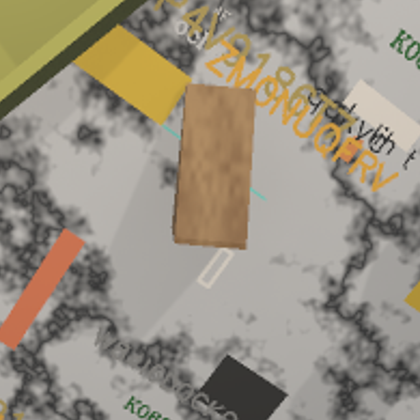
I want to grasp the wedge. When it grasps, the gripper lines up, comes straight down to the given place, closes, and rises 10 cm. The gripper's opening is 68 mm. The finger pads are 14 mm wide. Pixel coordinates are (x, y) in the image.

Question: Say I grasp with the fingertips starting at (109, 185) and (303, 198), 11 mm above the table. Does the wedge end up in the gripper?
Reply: Yes.
